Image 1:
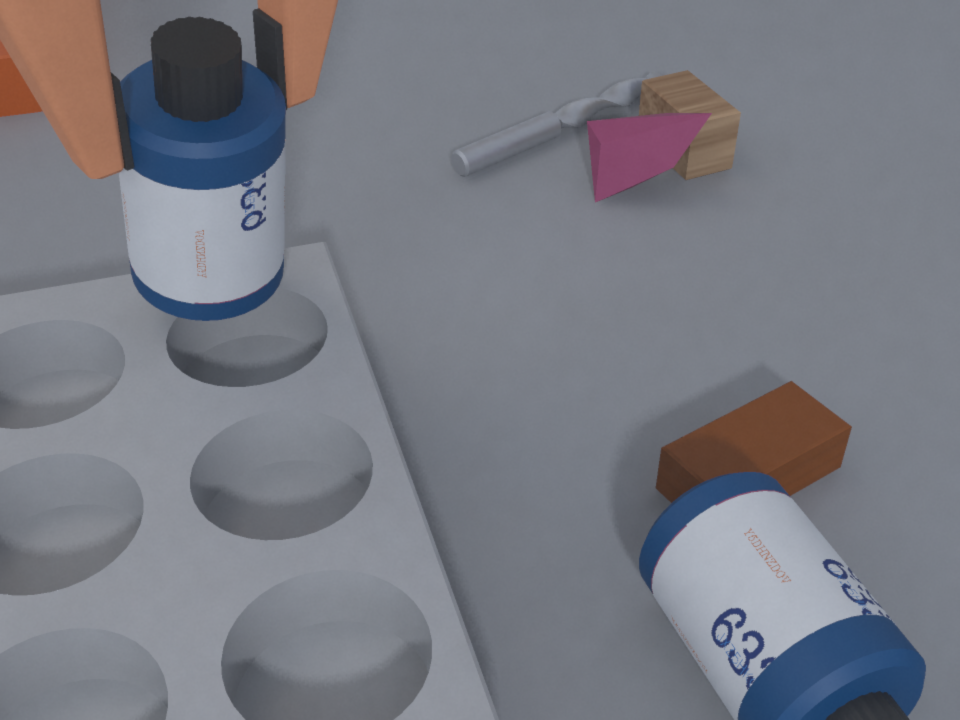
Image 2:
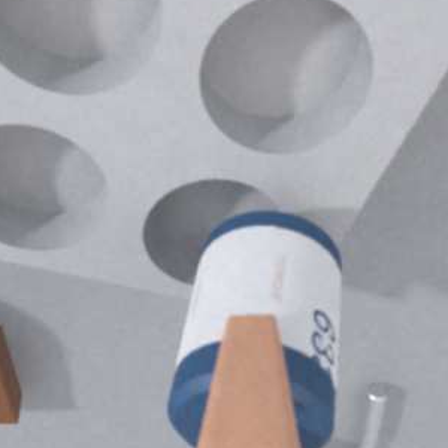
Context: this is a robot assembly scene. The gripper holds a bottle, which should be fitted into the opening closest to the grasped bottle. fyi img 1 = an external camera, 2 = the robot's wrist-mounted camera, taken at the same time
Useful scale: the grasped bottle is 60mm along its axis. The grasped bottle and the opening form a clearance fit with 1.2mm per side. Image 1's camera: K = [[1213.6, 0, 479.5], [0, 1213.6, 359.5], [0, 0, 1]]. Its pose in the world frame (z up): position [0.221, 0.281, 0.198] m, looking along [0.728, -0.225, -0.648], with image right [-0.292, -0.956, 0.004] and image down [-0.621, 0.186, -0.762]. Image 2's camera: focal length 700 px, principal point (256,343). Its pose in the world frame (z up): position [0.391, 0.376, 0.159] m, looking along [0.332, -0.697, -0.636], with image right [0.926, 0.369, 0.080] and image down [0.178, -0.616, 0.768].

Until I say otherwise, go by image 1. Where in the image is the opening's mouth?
(247,334)

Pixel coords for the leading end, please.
(208,272)

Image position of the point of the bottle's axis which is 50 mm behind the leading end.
(198,86)

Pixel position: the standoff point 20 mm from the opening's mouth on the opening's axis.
(236,260)

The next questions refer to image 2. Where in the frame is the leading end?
(272,258)

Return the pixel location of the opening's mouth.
(215,237)

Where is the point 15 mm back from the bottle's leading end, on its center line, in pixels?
(265,305)

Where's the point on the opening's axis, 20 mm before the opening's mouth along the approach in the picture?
(218,296)

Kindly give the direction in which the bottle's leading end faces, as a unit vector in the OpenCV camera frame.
[0.11, -0.77, 0.63]

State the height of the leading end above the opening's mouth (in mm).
9.6 mm

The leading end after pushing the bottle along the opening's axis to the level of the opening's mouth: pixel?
(268,232)

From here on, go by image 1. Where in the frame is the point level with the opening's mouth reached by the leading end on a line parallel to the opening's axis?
(214,306)

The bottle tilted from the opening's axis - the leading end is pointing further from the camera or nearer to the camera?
further

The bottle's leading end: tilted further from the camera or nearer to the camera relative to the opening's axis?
further

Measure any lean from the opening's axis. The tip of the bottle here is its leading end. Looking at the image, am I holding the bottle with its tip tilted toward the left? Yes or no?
Yes

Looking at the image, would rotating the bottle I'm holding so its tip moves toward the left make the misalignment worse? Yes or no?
Yes

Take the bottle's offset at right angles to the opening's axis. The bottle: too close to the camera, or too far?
Too far

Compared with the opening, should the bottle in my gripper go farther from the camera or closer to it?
It should go closer to the camera.
